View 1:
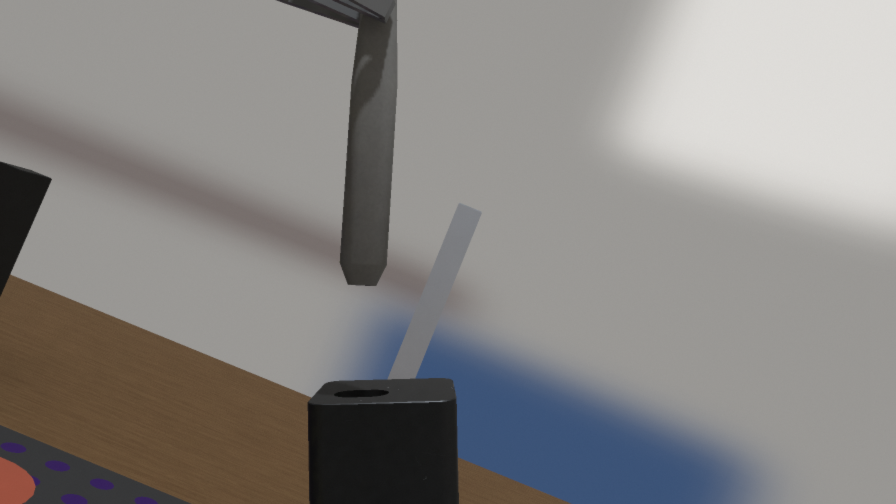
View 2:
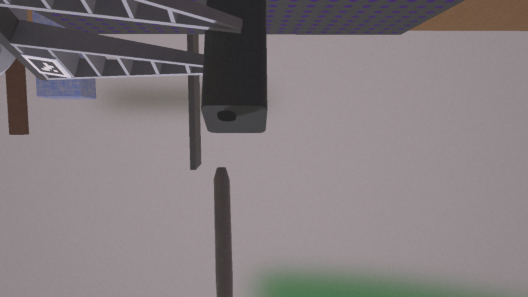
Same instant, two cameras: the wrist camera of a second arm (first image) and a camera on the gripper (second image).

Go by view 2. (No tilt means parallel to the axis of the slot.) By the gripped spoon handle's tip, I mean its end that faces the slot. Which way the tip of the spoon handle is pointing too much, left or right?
It points too much to the left.
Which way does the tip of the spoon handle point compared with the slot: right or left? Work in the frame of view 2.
Left
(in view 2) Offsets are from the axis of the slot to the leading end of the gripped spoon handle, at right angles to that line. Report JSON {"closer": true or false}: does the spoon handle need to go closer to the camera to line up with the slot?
{"closer": true}
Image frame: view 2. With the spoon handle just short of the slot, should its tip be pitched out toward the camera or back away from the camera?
Back away from the camera
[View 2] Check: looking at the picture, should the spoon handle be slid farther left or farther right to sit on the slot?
Farther right
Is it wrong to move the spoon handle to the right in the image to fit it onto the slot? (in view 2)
No
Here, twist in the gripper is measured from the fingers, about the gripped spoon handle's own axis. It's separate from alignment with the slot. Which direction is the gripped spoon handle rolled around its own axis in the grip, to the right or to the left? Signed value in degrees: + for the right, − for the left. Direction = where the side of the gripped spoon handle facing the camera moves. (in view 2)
0
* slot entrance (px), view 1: (361, 393)
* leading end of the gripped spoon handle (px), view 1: (361, 285)
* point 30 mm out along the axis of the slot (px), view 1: (358, 233)
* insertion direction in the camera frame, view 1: [0.02, 1.00, -0.03]
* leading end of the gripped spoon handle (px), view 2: (221, 168)
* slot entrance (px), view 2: (226, 116)
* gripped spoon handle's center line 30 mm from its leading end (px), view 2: (223, 255)
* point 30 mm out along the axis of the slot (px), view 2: (224, 195)
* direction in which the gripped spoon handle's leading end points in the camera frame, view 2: [-0.05, -0.97, 0.25]
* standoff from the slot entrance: 20 mm
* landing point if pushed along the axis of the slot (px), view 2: (223, 116)
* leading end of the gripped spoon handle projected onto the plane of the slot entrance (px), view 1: (363, 394)
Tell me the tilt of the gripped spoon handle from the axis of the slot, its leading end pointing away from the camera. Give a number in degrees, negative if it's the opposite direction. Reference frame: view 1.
-2
